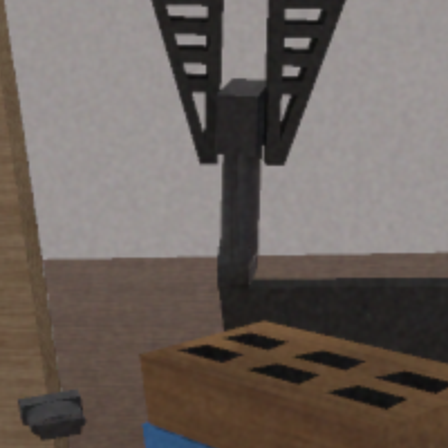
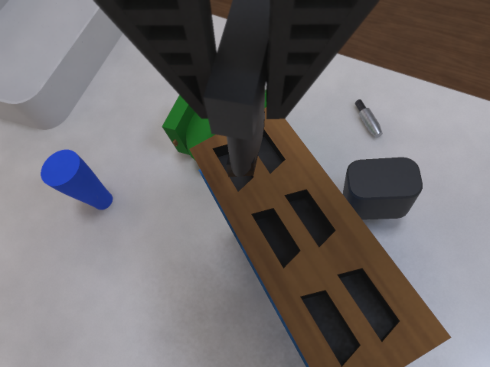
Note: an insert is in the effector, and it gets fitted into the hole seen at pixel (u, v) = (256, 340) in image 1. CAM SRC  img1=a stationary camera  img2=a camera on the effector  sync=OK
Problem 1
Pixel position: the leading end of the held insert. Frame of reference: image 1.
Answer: [238, 278]

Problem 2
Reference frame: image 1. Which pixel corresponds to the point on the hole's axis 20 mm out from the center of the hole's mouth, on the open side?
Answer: [248, 268]

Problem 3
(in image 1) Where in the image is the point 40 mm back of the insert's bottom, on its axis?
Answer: [243, 125]

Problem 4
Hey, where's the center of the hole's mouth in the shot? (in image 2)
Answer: [264, 147]

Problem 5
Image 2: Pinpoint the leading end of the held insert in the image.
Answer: [247, 149]

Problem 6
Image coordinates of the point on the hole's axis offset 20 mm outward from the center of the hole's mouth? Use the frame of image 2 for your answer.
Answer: [258, 118]

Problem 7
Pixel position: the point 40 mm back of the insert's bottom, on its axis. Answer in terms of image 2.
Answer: [244, 73]

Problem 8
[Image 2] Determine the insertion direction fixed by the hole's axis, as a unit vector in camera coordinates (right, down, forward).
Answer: [0.17, 0.43, 0.89]

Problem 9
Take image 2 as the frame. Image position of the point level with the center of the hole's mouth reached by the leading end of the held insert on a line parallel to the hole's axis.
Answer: [255, 176]

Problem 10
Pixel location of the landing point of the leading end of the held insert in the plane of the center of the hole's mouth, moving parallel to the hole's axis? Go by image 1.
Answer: [247, 354]

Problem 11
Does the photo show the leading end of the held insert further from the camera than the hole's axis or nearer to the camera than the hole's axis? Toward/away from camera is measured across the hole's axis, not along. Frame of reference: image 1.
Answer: nearer

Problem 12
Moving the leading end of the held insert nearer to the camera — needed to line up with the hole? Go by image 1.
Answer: no

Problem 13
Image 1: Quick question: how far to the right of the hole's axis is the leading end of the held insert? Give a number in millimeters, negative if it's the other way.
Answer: -2.9

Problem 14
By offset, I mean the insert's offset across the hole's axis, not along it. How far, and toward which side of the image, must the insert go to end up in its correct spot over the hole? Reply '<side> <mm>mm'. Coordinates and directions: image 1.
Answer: right 2.9mm

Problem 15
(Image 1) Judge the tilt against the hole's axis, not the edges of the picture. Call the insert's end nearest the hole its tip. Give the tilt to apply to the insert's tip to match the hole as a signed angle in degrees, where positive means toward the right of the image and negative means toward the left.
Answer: +8°

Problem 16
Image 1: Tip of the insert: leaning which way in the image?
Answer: Left

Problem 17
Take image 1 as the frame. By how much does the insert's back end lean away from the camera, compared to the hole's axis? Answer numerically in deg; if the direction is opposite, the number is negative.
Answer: -4

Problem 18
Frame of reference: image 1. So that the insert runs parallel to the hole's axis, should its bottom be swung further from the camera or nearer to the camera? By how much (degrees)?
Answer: nearer, 4°

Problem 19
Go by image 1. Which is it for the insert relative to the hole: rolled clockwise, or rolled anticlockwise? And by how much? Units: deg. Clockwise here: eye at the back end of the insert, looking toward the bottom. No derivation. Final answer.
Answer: clockwise, 40°
